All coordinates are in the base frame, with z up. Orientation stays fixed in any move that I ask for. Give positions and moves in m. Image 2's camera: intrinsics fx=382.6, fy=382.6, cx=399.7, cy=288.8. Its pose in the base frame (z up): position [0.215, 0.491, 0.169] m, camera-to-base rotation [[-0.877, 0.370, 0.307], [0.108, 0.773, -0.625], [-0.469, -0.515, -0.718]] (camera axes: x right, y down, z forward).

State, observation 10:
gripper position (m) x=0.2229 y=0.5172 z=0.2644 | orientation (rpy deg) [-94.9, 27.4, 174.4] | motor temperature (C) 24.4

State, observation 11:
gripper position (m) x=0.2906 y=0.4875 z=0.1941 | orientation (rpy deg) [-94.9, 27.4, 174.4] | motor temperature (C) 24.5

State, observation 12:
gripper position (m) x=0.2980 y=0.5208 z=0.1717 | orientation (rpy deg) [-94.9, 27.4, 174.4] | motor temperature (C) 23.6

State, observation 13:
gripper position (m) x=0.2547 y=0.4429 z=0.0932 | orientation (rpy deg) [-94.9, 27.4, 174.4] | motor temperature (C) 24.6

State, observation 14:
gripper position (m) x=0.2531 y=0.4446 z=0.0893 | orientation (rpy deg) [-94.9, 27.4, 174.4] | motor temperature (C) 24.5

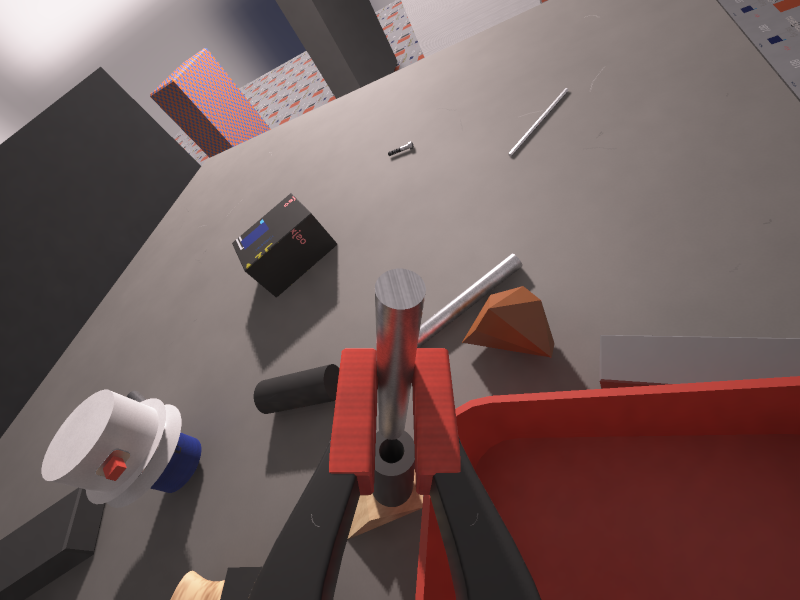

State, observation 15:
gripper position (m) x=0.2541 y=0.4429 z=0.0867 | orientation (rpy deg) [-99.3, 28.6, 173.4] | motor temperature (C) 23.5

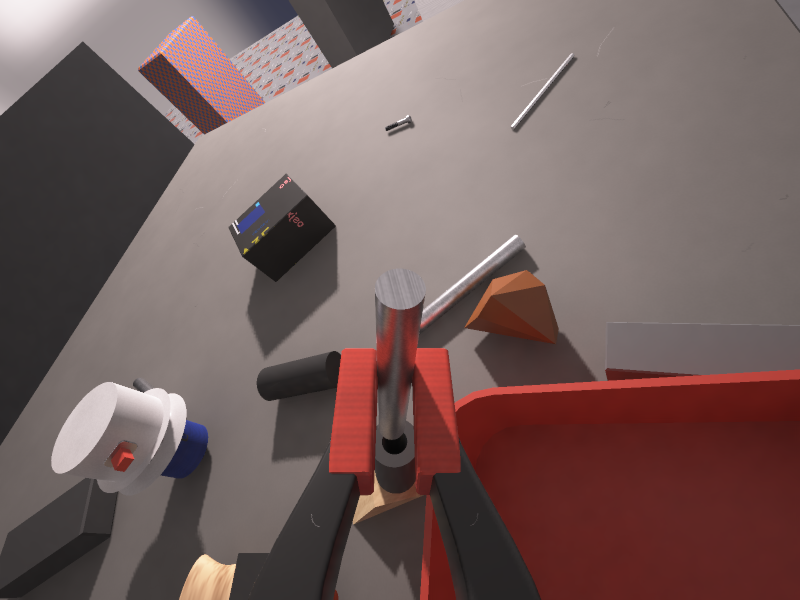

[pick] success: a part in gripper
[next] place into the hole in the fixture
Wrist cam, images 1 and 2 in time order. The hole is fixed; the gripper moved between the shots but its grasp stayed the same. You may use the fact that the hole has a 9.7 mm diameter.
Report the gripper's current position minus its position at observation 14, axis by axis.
x=0.0010 y=-0.0017 z=-0.0026
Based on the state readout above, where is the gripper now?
x=0.2541 y=0.4429 z=0.0867
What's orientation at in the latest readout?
[-99.3, 28.6, 173.4]
